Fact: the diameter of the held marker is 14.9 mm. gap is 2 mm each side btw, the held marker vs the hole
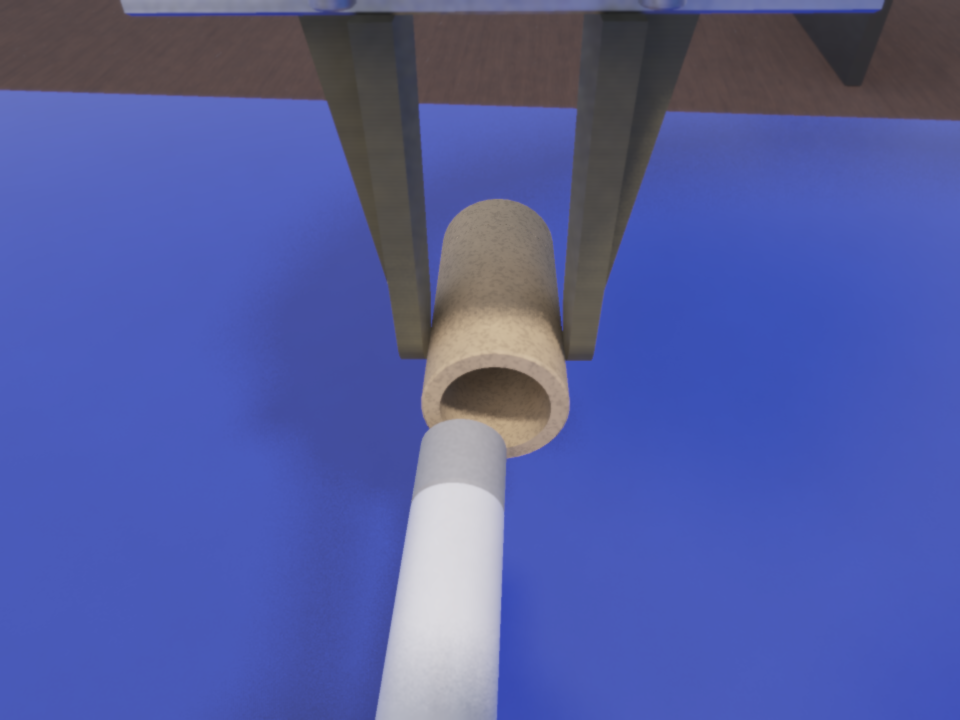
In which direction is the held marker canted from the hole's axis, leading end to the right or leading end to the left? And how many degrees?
2 degrees right
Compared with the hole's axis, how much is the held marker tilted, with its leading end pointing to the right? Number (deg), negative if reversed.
2
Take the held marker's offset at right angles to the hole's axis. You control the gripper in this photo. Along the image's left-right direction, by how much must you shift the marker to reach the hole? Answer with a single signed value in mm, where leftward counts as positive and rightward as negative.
-5.1 mm
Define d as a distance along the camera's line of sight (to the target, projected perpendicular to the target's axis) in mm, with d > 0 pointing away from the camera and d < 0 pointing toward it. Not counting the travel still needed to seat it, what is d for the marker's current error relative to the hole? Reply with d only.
7.4
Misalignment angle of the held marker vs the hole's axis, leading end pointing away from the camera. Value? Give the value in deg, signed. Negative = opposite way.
-1
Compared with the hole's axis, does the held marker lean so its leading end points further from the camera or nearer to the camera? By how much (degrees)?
1 degree nearer
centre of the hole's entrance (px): (495, 409)
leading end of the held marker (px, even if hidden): (464, 445)
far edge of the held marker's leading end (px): (463, 470)
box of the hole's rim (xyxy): [439, 367, 550, 448]
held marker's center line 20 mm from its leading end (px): (454, 541)
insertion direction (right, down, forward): [0.03, -0.63, 0.77]
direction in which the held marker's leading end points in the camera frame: [0.06, -0.64, 0.77]
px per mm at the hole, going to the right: 5.9
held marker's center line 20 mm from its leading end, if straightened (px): (458, 540)
